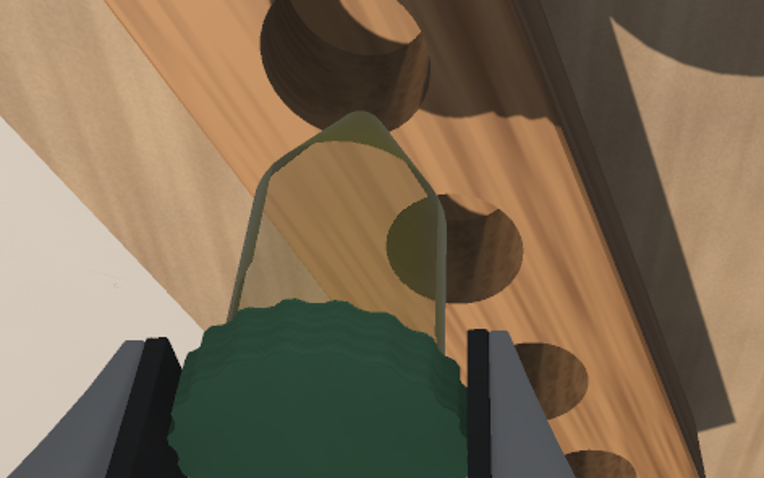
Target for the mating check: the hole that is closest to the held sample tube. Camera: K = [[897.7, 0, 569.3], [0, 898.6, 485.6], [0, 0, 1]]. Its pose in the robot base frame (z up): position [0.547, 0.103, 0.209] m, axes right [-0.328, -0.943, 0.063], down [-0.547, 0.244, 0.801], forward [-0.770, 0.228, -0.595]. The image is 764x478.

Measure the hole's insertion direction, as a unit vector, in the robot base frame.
[0.00, 0.00, -1.00]
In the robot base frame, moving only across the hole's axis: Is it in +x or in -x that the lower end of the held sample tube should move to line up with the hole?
+x
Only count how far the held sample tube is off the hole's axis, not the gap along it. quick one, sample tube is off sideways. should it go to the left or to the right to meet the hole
to the left
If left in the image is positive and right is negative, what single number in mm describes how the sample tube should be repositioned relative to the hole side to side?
+3.8 mm
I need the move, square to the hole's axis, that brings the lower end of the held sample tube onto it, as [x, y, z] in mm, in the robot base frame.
[2.0, 3.3, 0.0]
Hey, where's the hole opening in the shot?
x=346, y=62
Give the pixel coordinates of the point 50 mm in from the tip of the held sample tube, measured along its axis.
x=334, y=375
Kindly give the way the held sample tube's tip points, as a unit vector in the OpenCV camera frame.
[-0.07, -0.80, 0.60]
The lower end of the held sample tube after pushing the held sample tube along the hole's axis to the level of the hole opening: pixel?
x=371, y=66
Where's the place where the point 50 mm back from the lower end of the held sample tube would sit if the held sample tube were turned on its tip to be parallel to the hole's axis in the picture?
x=331, y=375
